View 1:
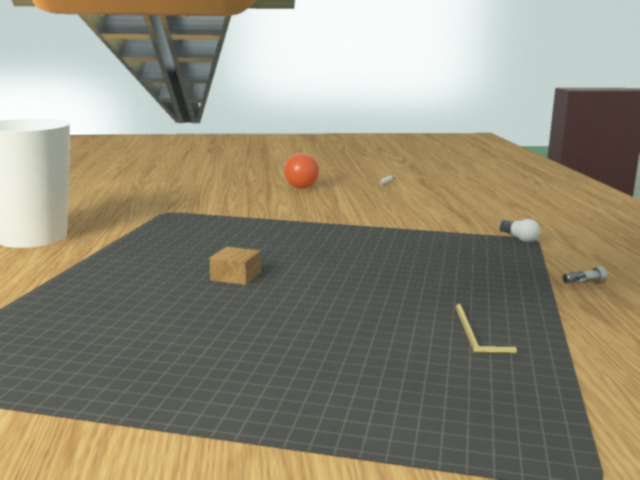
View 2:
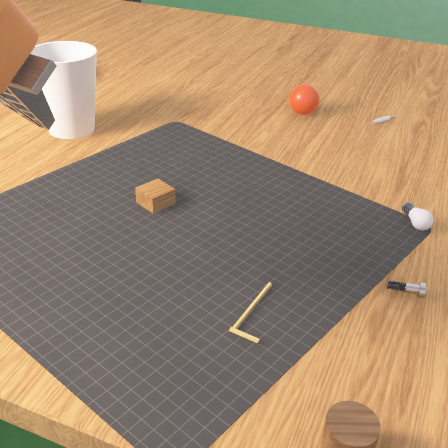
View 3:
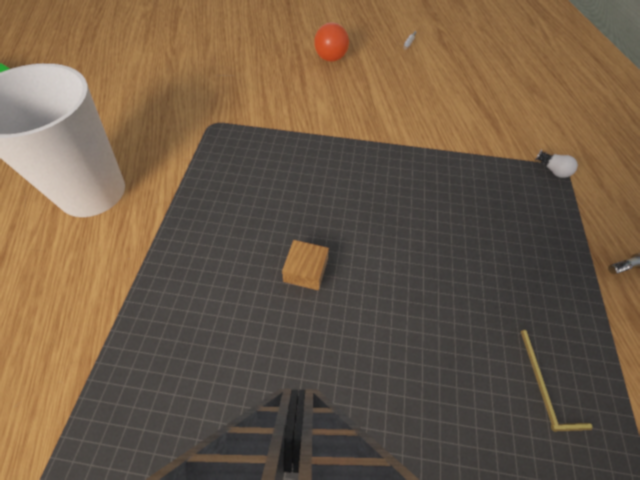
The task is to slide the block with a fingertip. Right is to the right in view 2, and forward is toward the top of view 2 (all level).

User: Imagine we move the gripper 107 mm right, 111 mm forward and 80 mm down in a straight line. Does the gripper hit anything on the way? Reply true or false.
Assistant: false
